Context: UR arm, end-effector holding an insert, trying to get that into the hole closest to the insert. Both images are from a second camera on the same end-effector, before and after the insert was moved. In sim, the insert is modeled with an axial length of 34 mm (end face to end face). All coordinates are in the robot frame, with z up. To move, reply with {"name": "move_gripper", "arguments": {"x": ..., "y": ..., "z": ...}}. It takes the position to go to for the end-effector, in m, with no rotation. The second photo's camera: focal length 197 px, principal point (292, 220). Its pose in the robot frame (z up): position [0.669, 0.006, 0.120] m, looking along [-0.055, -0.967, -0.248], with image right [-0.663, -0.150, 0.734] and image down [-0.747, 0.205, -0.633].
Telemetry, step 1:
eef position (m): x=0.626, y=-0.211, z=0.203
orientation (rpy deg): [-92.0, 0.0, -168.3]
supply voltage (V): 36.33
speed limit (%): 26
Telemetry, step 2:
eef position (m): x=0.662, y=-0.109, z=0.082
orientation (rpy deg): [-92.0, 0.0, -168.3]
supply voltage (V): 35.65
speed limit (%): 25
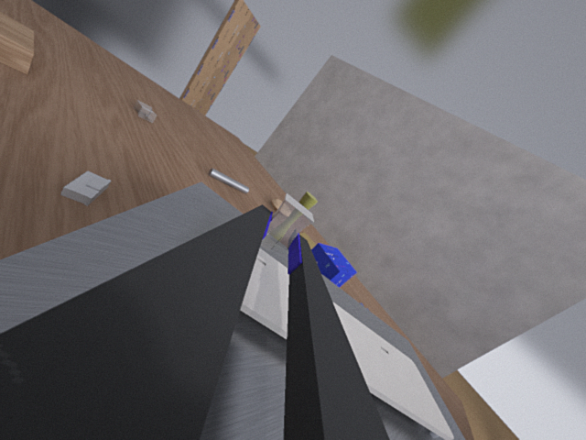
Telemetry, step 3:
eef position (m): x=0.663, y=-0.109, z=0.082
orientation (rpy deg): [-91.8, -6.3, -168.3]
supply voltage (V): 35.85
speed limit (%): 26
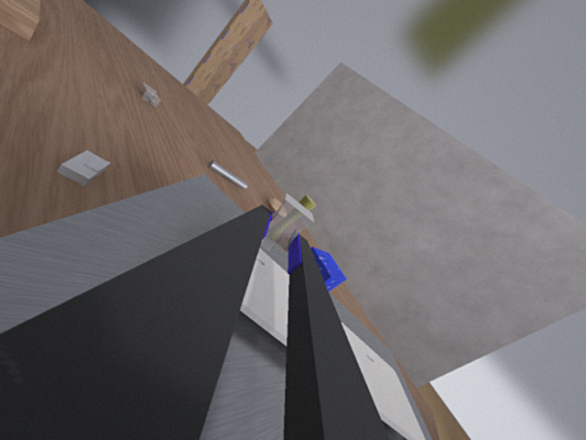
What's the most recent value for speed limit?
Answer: 26%

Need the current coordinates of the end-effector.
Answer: x=0.663, y=-0.109, z=0.082

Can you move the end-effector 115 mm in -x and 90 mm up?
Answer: {"name": "move_gripper", "arguments": {"x": 0.548, "y": -0.109, "z": 0.172}}
